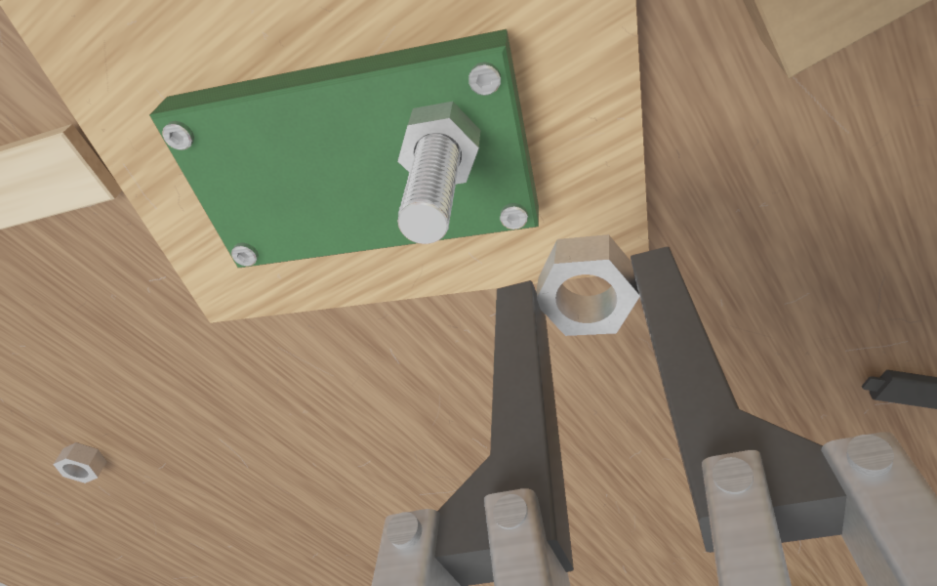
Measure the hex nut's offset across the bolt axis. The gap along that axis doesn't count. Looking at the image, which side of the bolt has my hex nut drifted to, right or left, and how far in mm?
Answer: Right, 31.5 mm
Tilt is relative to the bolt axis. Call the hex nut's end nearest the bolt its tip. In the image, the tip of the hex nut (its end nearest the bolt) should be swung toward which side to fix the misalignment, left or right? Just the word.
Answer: left
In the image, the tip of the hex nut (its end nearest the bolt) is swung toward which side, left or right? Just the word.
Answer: right
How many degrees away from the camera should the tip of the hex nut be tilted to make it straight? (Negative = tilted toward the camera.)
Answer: -5.0°
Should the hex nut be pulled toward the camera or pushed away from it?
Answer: pulled
